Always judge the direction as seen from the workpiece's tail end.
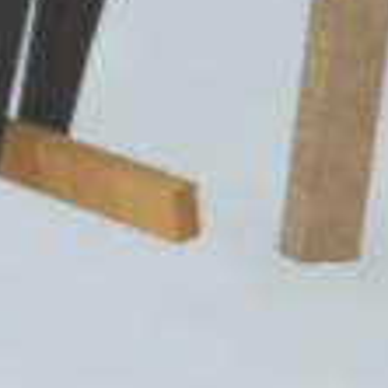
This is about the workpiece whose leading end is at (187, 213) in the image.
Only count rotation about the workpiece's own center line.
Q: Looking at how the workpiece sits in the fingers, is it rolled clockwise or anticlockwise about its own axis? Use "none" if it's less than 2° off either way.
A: Clockwise
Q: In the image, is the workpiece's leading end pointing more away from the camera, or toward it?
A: Toward
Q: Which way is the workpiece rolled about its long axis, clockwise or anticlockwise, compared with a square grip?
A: Clockwise
